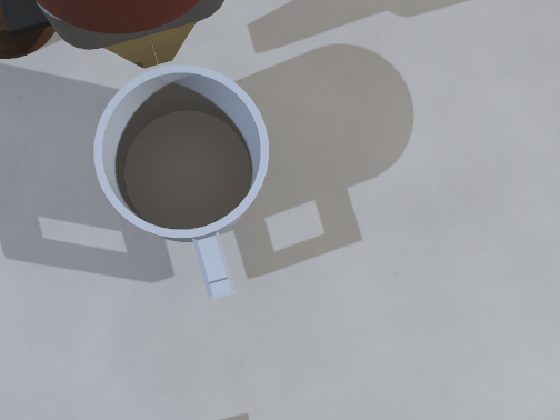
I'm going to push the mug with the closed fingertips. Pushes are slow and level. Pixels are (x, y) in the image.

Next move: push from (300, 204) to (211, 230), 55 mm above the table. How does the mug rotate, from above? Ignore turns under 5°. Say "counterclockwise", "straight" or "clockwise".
clockwise
